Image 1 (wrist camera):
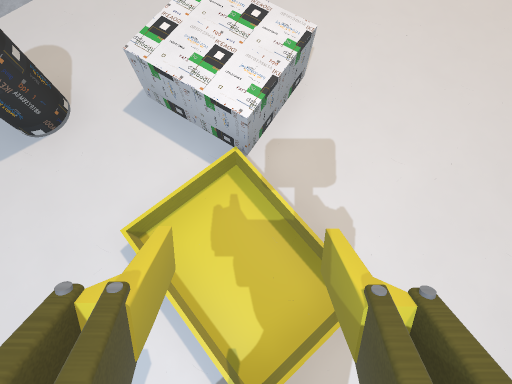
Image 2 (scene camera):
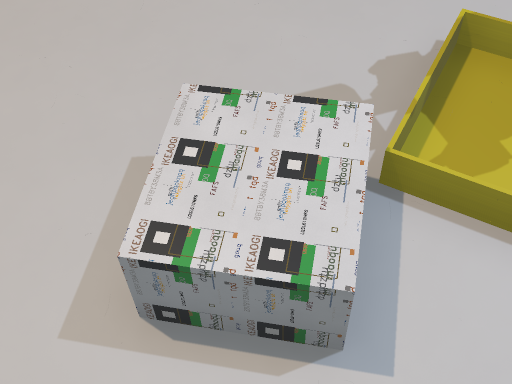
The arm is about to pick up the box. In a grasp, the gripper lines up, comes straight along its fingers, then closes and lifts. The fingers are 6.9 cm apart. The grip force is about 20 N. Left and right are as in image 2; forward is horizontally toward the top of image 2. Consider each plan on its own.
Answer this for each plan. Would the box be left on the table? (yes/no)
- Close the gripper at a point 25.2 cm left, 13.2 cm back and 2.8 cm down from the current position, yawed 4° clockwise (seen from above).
yes
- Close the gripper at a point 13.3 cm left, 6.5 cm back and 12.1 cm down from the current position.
yes
